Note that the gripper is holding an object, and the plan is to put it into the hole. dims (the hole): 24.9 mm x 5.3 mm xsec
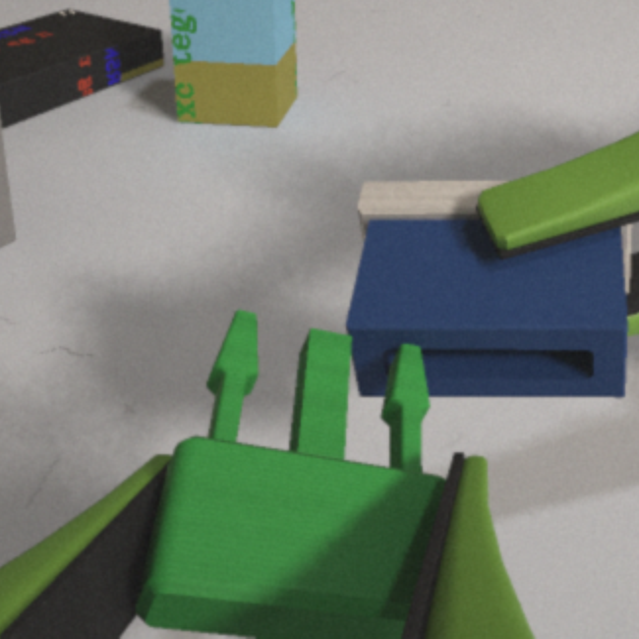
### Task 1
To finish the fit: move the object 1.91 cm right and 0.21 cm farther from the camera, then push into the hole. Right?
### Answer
Not yet. Swing the object's back end 7° left and 2° farther from the camera, pivoting on its leading end. Turn it 25° counterclockwise, as seen from its back end. Then make that move, and push it straight in.
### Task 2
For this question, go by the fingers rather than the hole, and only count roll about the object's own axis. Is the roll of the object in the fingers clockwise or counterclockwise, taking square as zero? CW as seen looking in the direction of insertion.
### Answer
clockwise
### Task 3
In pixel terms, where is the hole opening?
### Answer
(488,364)
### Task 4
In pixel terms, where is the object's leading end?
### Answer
(325,341)
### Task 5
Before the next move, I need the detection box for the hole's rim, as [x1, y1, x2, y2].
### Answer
[381, 349, 594, 379]
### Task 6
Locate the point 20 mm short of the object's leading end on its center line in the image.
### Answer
(312,501)
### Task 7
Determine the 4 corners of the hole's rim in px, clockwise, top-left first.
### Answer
(381,349), (594,349), (593,379), (386,378)
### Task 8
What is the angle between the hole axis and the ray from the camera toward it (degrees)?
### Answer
51
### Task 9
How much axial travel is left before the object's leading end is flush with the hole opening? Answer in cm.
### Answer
0.15 cm
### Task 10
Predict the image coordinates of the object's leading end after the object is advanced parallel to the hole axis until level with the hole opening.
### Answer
(328,331)
